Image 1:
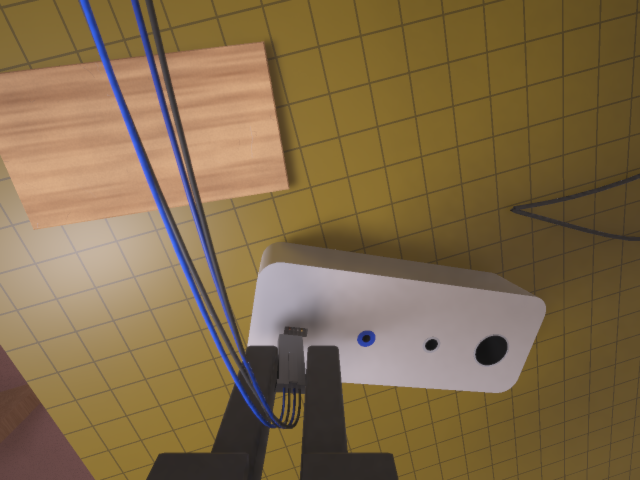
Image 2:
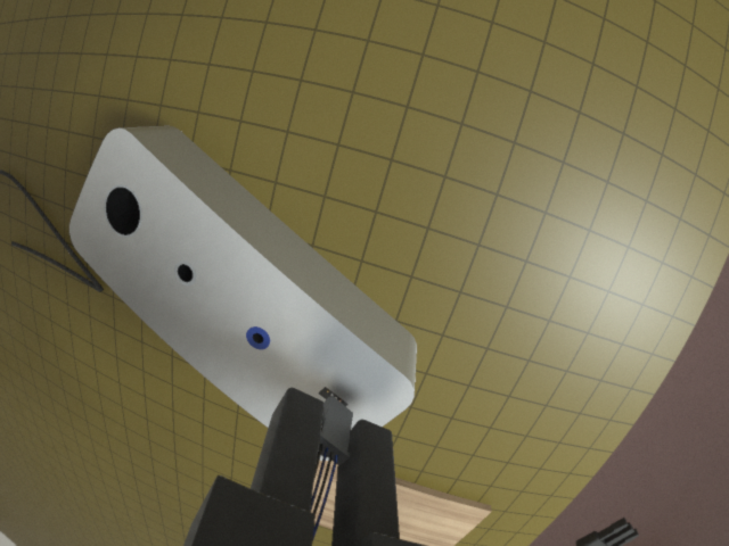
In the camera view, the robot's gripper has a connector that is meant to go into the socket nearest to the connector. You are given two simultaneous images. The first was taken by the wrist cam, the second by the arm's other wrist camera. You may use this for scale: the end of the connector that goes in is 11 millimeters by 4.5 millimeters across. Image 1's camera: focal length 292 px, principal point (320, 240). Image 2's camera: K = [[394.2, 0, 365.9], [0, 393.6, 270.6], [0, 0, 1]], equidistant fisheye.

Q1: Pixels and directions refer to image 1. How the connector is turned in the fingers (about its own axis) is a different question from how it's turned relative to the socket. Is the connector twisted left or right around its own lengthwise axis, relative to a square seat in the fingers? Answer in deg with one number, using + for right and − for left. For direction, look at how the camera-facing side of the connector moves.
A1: 14
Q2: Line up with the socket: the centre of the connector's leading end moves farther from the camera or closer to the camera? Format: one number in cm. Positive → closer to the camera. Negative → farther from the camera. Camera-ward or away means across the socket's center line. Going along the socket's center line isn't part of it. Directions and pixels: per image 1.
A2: 0.07
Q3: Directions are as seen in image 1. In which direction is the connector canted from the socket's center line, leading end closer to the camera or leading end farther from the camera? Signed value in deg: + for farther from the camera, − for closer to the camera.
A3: -10
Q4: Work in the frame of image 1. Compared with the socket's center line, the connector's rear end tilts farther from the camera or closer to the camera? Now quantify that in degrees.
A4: 10 degrees farther
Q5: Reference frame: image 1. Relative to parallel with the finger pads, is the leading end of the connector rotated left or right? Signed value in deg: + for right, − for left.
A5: -7
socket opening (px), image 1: (295, 331)
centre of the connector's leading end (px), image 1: (290, 338)
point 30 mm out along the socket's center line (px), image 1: (299, 376)
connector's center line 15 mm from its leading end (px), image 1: (291, 364)
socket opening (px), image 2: (333, 398)
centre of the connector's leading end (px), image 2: (338, 407)
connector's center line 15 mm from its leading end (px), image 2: (333, 429)
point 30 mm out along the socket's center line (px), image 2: (313, 455)
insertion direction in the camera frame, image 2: [0.14, -0.33, 0.93]
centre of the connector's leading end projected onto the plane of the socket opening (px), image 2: (340, 401)
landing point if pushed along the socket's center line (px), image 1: (289, 333)
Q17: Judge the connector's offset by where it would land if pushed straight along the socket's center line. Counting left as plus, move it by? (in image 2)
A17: 3.0 mm
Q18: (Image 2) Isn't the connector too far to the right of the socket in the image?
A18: Yes
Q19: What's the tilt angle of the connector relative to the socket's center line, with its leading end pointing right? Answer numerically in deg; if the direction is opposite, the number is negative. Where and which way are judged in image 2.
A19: -3
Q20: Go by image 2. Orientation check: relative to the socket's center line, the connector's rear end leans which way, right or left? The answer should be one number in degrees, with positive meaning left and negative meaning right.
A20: -3
